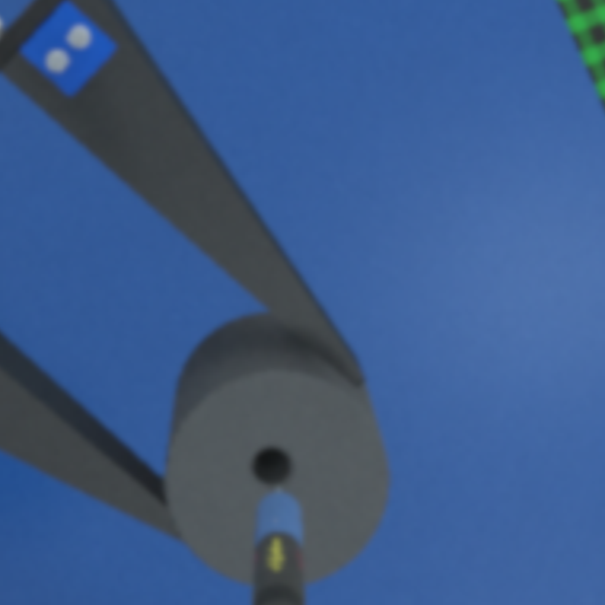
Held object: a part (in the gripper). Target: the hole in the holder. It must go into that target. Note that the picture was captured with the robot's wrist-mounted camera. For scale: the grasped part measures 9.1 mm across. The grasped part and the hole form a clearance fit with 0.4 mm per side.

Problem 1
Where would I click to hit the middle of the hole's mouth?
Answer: (271, 468)
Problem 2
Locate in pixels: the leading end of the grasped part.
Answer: (278, 490)
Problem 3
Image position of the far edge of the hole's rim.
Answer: (272, 486)
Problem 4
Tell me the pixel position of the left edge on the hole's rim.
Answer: (252, 469)
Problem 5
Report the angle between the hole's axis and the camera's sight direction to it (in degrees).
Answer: 22
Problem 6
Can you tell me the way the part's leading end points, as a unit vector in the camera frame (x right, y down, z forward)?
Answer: [0.02, 0.00, 1.00]
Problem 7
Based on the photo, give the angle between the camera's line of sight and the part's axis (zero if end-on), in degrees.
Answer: 17
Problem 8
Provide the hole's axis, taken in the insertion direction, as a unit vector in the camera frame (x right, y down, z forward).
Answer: [-0.01, -0.11, 0.99]
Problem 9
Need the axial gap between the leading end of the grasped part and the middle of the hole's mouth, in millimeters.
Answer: 50
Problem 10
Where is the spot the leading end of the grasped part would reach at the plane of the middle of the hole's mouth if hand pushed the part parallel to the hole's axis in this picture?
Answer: (272, 410)
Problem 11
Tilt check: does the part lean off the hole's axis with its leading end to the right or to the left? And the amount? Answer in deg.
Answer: 1° right
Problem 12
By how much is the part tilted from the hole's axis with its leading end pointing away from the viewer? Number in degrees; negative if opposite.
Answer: 6
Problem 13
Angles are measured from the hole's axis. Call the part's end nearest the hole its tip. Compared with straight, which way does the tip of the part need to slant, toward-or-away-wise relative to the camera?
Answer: Toward the camera
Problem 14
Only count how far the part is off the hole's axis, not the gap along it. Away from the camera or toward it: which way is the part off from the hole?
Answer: toward
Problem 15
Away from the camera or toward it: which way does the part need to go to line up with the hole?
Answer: away
